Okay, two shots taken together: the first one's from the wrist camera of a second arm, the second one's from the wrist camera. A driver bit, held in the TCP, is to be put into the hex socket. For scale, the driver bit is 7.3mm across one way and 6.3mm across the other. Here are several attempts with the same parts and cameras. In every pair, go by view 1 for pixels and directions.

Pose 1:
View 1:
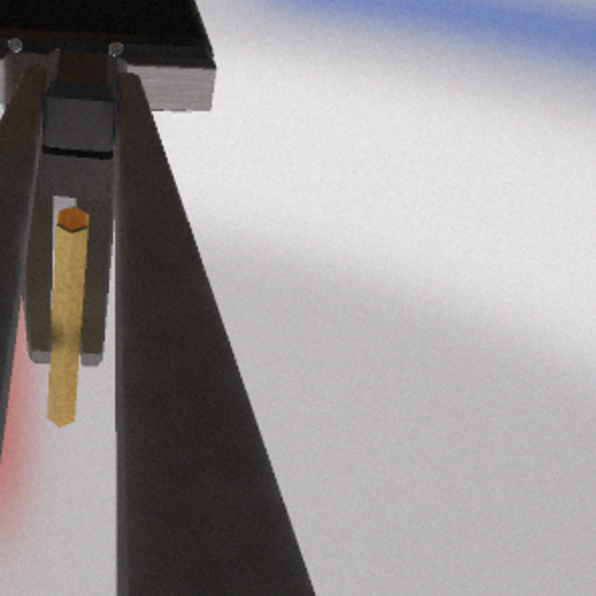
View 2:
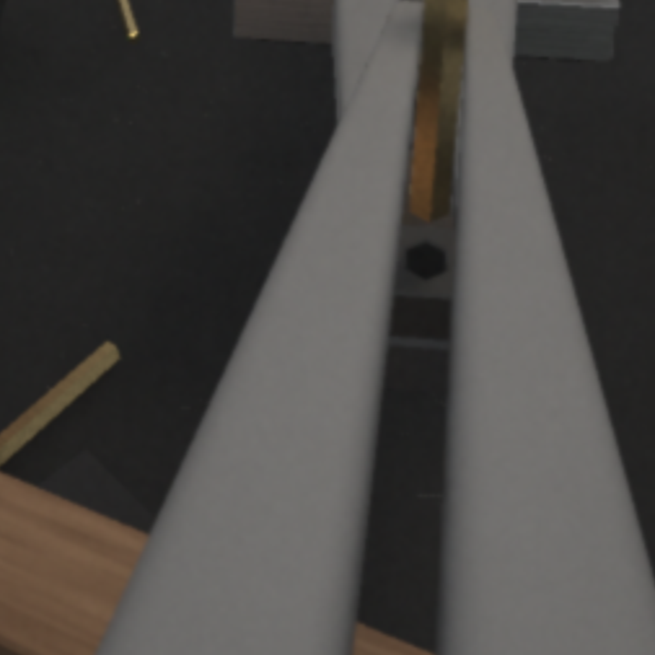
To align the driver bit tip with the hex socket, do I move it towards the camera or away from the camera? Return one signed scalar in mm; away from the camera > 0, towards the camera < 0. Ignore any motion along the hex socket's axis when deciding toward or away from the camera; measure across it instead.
-0.1
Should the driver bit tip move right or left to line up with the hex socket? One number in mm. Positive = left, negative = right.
-0.1
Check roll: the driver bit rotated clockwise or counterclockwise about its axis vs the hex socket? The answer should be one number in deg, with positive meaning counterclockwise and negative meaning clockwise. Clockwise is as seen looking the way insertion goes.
0
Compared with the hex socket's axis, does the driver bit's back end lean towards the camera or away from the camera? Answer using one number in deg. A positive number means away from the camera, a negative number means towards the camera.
0
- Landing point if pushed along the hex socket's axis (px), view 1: (75, 172)

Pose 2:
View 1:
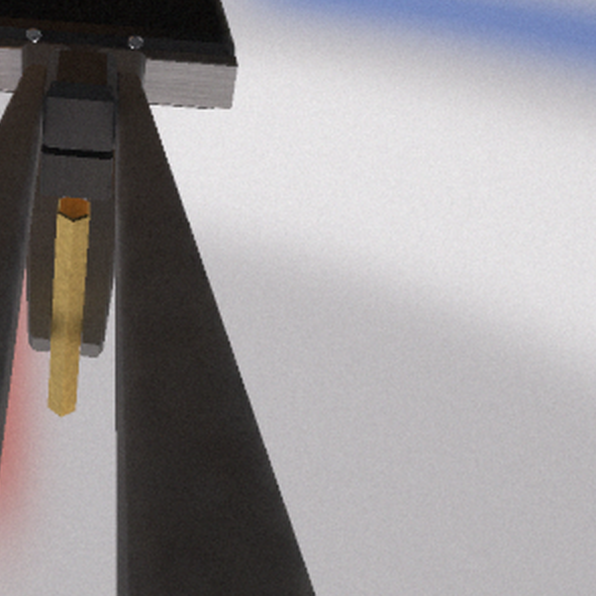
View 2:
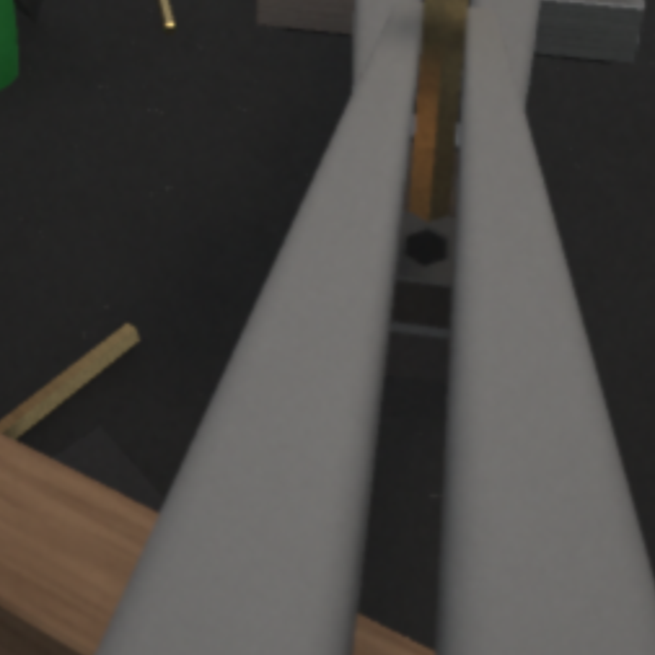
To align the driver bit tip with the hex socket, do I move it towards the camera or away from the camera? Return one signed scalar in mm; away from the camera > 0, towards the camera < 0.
0.0
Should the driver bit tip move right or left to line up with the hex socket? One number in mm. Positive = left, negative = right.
0.0
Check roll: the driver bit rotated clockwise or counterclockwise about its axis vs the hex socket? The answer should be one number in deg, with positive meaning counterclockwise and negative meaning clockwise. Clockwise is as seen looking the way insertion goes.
0
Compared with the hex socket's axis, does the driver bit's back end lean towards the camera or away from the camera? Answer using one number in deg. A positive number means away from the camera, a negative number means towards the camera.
0
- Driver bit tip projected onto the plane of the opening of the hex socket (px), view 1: (76, 172)

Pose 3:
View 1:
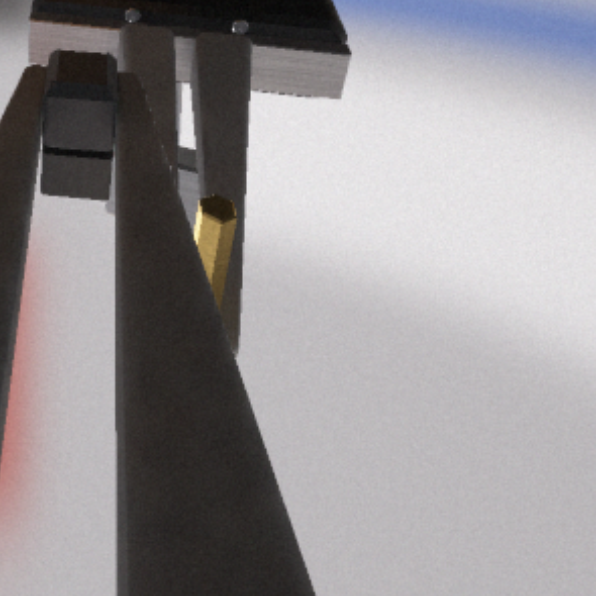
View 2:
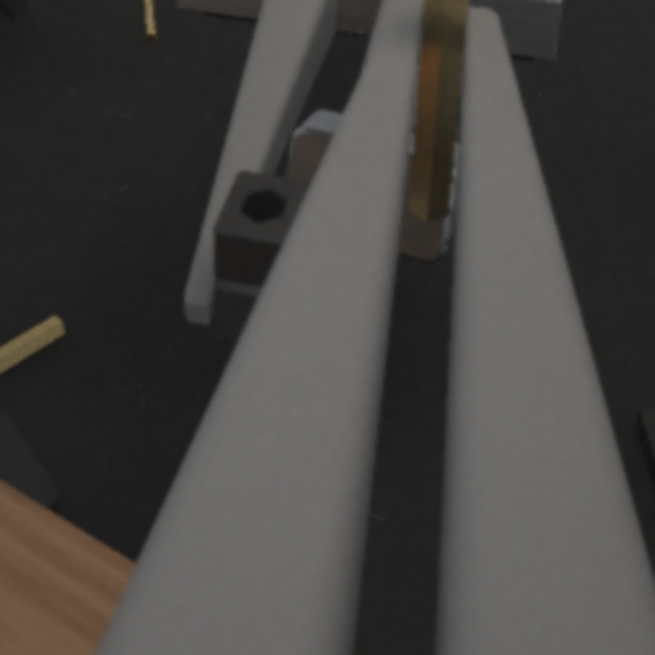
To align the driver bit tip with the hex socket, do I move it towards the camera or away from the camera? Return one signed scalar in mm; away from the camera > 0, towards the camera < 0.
0.9
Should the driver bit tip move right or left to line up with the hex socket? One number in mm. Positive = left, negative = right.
26.8
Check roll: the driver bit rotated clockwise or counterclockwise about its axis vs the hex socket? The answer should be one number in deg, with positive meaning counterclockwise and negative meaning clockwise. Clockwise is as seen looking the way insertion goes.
-1
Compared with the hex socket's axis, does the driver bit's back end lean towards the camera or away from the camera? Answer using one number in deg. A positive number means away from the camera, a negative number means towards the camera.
2
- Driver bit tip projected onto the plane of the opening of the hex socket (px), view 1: (219, 202)

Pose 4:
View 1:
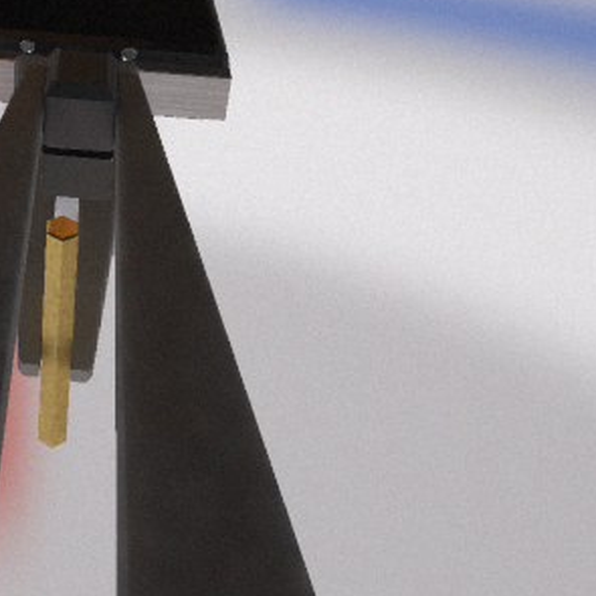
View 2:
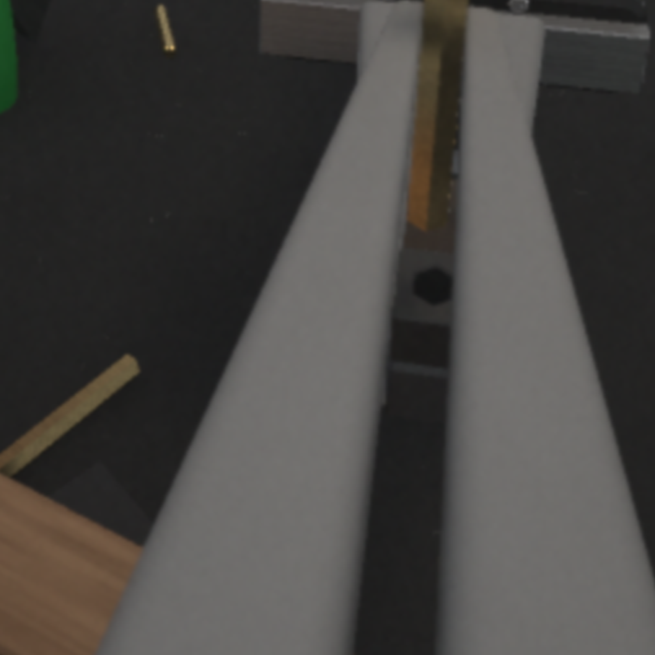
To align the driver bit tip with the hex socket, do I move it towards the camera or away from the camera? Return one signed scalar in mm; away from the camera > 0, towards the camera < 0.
0.0
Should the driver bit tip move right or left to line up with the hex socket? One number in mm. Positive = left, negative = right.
-2.0
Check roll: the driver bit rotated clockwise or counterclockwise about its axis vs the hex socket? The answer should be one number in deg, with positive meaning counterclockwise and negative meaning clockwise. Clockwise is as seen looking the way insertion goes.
-3
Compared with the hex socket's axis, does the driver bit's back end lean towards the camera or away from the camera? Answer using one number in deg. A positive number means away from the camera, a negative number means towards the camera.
-4
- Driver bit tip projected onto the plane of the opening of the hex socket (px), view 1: (65, 171)

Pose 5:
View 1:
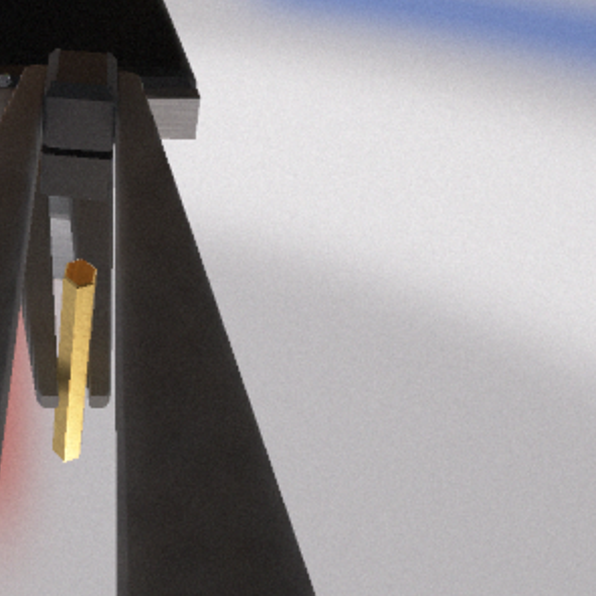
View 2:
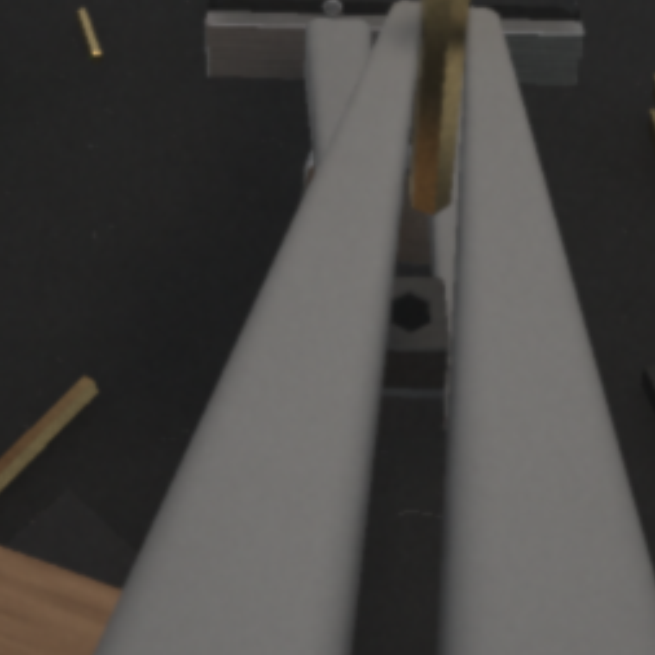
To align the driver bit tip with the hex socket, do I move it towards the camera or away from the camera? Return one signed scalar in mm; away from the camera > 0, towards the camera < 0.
1.6
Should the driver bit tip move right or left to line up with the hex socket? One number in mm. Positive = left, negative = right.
2.1
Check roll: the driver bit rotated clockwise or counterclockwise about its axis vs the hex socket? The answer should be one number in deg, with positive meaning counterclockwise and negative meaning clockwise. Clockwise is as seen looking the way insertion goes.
8
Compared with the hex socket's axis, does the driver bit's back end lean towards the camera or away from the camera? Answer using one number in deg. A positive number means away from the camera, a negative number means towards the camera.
2
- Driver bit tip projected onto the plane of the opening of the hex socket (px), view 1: (86, 179)

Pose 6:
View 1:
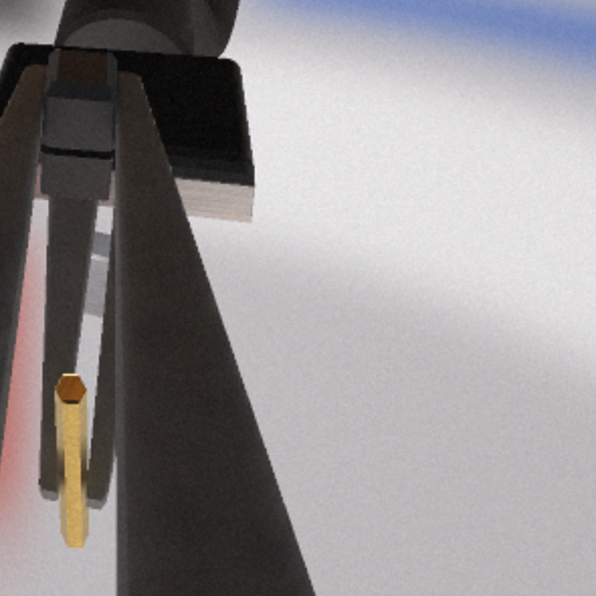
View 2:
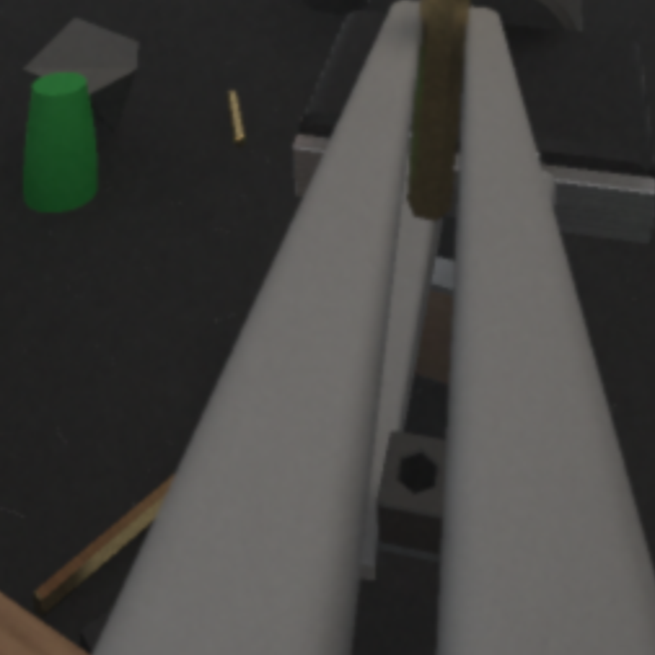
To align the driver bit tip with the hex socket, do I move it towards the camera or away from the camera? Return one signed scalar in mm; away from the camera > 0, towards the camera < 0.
0.0
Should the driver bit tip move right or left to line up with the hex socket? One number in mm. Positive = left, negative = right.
1.7
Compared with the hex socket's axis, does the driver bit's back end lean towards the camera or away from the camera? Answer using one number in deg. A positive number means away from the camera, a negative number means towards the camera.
2
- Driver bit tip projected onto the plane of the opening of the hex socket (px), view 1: (85, 173)
